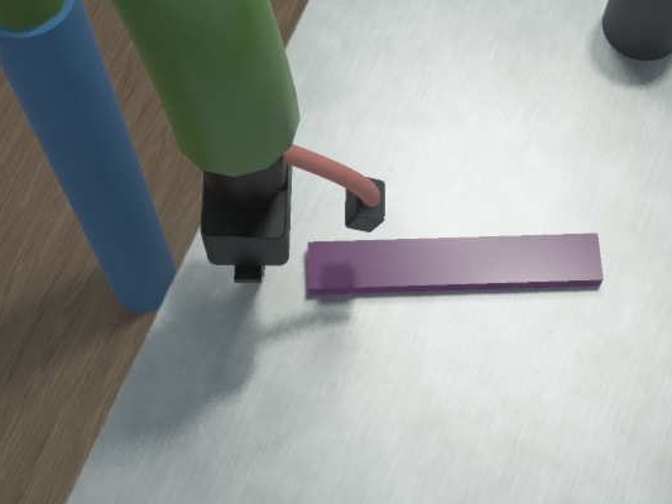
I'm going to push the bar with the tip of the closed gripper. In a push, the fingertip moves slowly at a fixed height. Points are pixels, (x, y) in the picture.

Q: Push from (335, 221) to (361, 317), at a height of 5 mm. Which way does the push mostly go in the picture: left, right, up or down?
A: down

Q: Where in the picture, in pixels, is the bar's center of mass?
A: (453, 263)

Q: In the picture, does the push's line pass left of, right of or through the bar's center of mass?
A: Left of it

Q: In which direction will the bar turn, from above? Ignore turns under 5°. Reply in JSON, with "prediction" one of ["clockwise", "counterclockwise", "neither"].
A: {"prediction": "counterclockwise"}
